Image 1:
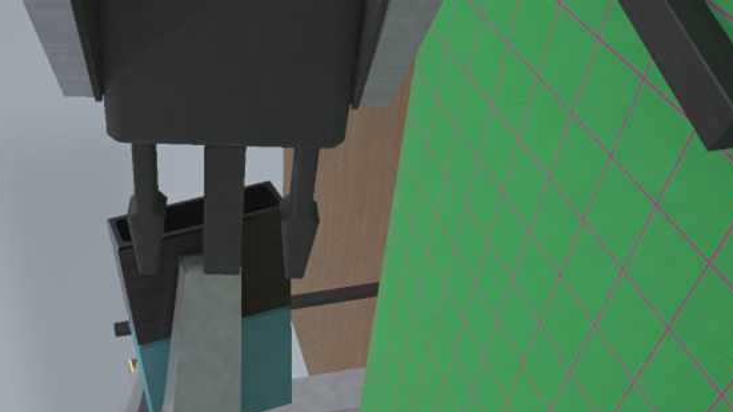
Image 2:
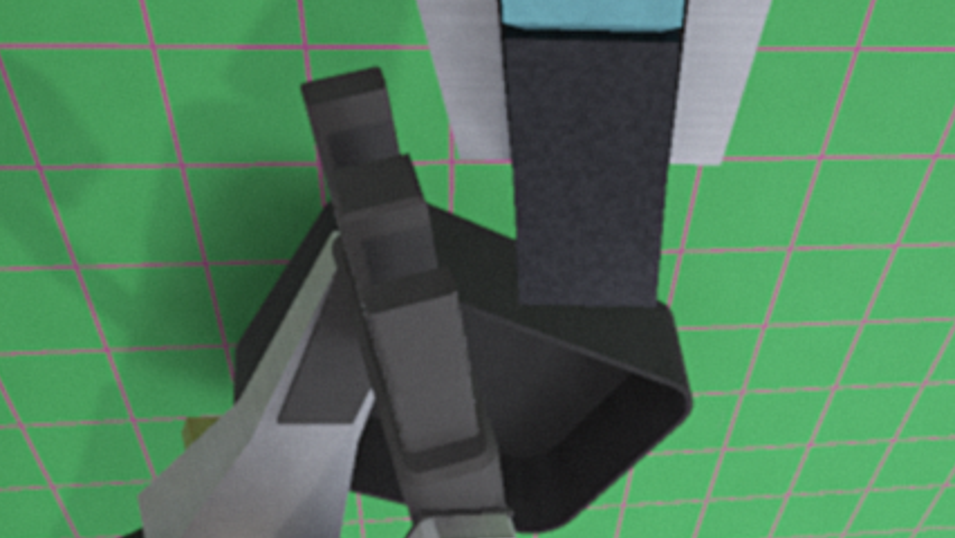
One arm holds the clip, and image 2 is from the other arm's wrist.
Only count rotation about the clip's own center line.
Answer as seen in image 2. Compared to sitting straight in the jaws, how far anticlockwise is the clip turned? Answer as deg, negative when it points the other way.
0
